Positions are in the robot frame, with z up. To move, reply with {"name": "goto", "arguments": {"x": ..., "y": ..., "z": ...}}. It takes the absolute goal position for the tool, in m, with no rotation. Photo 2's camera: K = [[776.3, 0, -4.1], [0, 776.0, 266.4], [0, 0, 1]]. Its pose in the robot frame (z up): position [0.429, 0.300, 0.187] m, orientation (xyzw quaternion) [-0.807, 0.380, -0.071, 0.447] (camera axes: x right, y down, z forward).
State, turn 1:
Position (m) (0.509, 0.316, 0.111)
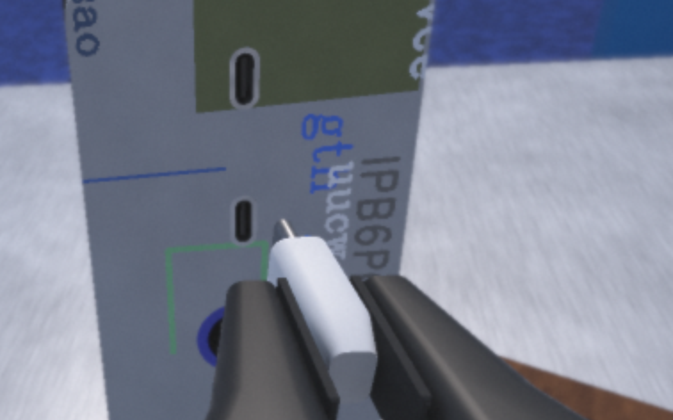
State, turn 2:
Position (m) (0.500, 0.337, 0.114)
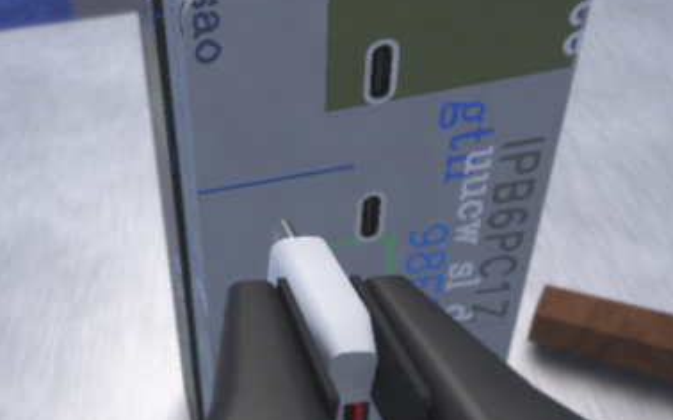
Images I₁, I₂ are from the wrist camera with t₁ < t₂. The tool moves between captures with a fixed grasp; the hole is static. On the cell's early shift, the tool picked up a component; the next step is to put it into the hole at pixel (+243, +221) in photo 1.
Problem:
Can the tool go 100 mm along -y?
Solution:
{"name": "goto", "arguments": {"x": 0.500, "y": 0.237, "z": 0.114}}
